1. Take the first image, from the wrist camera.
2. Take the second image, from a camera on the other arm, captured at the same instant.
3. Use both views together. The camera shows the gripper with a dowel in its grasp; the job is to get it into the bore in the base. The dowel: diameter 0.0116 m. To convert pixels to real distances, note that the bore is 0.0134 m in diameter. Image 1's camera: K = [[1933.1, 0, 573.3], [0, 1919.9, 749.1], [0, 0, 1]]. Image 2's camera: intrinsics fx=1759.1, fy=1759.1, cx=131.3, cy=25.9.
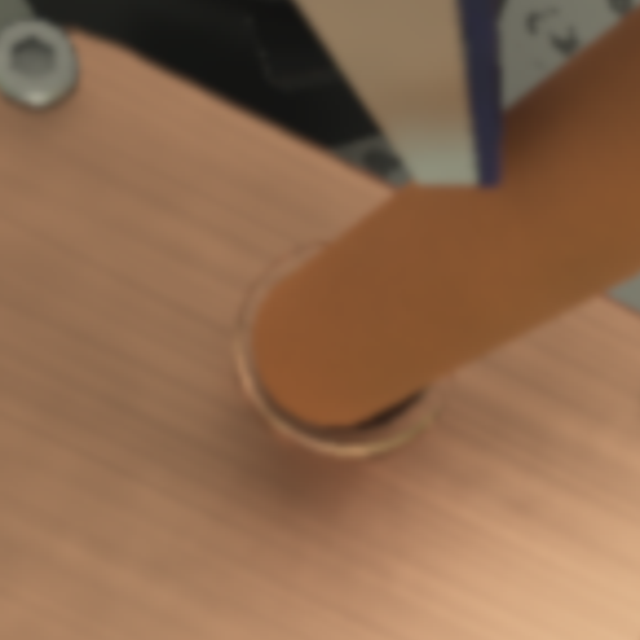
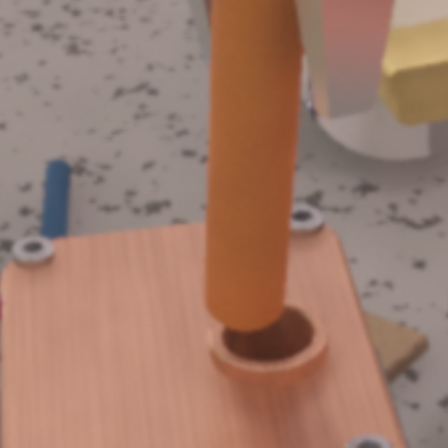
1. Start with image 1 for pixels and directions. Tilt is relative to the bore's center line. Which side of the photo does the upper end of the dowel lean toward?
The right.
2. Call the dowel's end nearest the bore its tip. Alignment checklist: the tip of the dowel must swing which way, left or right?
right
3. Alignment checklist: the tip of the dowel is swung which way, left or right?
left
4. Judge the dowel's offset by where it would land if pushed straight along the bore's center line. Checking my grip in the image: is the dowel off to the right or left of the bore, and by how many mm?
Left, 1.6 mm
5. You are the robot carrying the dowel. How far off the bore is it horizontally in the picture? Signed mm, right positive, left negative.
-1.6 mm
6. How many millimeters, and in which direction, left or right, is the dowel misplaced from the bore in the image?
1.6 mm, left
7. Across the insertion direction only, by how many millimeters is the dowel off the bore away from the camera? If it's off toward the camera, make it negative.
-2.7 mm
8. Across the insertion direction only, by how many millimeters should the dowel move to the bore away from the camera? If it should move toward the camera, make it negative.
+2.7 mm
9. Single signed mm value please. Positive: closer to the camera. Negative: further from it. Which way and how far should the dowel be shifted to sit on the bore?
-2.7
